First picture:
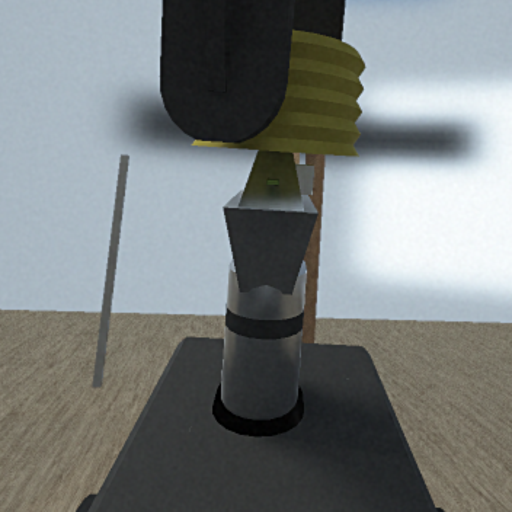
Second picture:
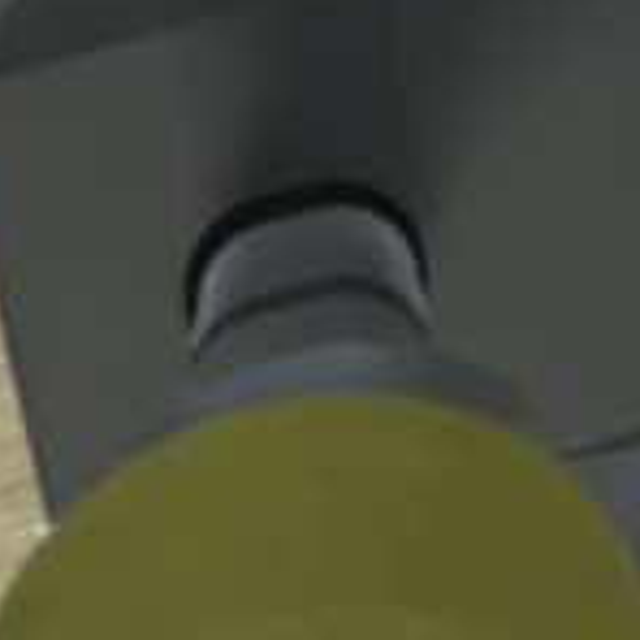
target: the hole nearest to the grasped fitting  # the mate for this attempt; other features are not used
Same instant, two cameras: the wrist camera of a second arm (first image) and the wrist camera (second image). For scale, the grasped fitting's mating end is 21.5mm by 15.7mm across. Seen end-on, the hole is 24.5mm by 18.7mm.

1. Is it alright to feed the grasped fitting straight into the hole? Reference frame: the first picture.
Yes. It's lined up and straight, so slide it straight in.

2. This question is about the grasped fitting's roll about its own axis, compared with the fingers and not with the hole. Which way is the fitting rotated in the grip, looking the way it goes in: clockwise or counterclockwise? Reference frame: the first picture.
counterclockwise

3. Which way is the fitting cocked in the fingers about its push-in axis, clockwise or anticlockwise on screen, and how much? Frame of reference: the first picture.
anticlockwise, 16.8°
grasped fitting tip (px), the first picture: [259, 390]
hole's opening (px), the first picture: [259, 399]
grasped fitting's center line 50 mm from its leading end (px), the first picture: [276, 152]
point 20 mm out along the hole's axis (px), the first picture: [265, 305]
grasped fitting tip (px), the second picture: [309, 293]
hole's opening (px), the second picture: [305, 283]
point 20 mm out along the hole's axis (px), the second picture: [305, 395]
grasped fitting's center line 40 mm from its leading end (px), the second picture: [312, 576]
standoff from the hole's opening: 2 mm
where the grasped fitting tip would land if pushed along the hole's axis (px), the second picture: [309, 282]
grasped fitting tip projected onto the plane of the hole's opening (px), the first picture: [259, 400]
